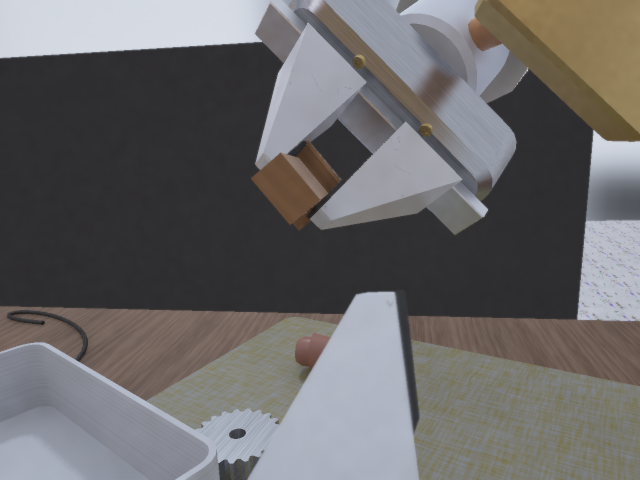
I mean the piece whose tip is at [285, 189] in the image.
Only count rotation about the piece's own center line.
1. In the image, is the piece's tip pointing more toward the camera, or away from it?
toward

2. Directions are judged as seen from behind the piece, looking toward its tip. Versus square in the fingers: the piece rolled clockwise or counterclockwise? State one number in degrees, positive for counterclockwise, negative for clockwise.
+5
